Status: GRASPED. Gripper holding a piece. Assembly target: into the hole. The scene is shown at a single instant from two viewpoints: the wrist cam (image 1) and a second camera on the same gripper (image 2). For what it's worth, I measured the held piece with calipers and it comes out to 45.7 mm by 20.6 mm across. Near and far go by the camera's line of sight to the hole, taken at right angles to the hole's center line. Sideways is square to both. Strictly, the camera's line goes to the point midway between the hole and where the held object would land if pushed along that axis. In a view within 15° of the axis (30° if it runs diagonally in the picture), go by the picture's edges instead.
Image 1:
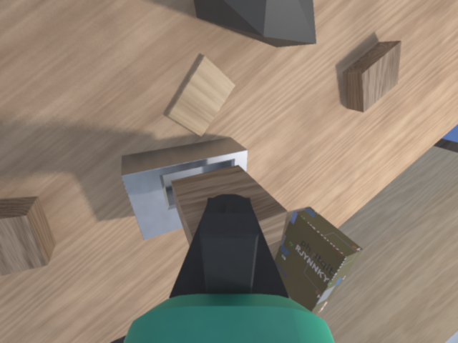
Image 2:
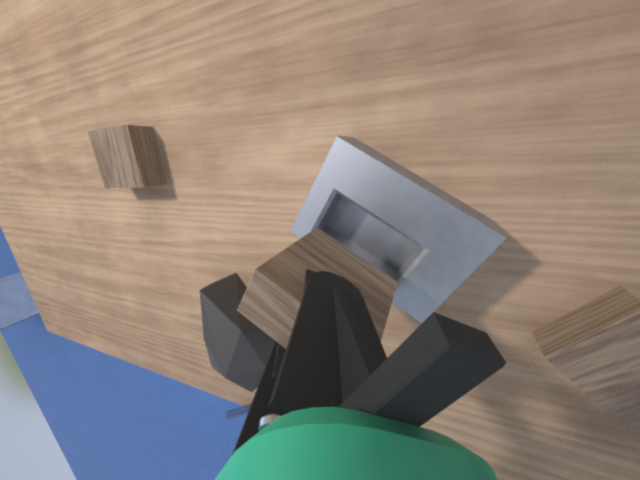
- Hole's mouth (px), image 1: (201, 184)
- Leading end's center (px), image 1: (207, 184)
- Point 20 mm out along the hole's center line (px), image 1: (210, 199)
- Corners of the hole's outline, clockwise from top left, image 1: (163, 176), (232, 161), (232, 189), (169, 207)
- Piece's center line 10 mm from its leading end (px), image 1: (213, 193)
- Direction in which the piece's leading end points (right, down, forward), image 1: [-0.43, -0.47, 0.77]
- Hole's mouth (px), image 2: (363, 242)
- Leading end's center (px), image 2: (346, 269)
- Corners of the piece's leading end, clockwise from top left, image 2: (317, 227), (398, 281), (374, 310), (300, 258)
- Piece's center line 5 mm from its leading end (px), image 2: (342, 273)
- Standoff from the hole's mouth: 16.9 mm
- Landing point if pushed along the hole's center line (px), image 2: (355, 256)
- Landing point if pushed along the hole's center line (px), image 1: (199, 173)
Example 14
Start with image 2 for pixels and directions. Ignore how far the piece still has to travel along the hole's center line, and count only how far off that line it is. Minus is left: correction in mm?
4.3 mm
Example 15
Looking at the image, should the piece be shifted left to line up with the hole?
No
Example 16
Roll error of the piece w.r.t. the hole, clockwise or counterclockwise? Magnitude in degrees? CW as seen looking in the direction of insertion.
0.0 degrees
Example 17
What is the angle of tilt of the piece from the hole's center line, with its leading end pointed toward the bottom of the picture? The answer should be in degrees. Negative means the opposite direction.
0.0
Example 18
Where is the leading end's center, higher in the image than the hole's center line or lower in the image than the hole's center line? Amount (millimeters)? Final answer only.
9.2 mm lower
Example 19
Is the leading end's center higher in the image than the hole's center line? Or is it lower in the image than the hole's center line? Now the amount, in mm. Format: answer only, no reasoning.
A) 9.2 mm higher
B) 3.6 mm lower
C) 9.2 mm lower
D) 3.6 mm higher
C
